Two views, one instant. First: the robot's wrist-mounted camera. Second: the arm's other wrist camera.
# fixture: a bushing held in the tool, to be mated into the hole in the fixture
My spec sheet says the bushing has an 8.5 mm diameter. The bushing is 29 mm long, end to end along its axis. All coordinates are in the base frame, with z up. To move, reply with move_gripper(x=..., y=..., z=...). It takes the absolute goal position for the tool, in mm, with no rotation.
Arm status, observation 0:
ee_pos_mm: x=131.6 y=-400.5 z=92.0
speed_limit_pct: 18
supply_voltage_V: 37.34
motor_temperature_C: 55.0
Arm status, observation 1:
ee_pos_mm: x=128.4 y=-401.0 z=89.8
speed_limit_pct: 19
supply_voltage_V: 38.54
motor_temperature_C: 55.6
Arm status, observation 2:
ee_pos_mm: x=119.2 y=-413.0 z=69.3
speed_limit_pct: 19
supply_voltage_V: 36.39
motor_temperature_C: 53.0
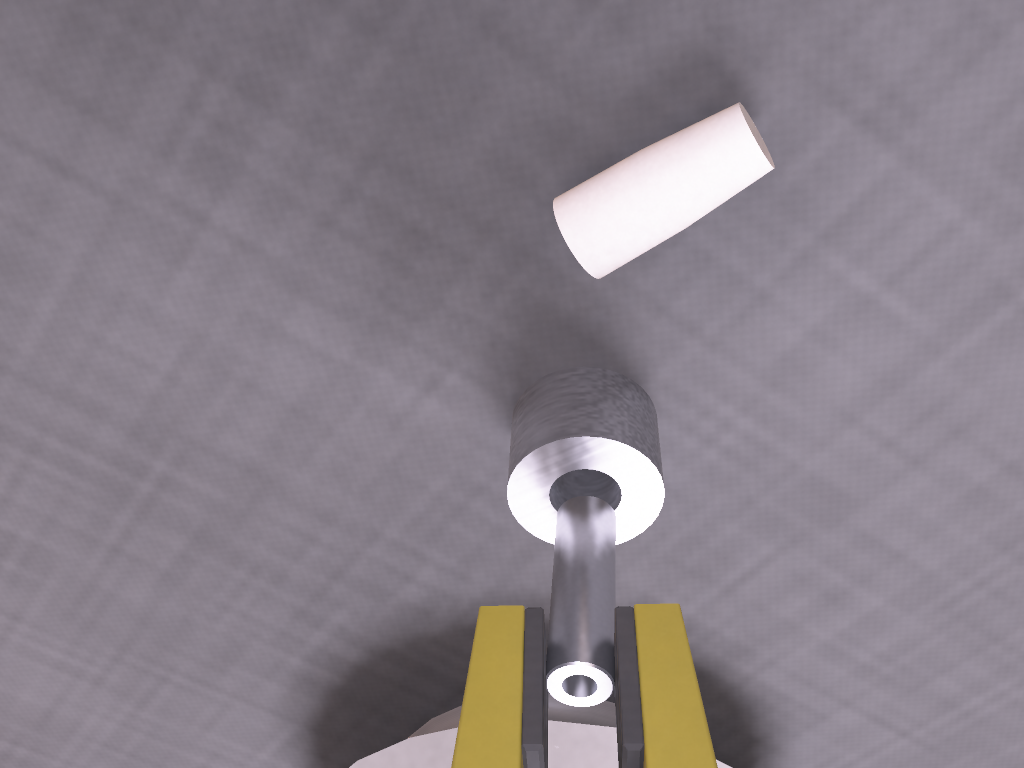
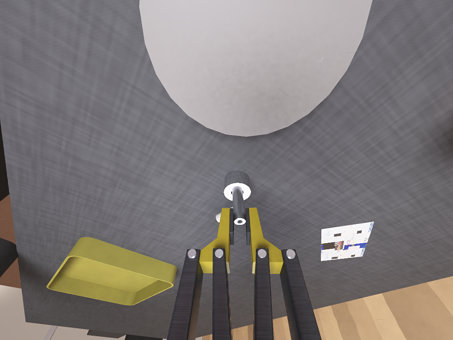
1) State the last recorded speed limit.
19%
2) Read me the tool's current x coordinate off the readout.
119.2 mm
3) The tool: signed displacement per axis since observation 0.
x=-12.4 y=-12.5 z=-22.7
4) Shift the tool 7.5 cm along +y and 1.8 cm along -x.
move_gripper(x=101.2, y=-338.0, z=69.3)
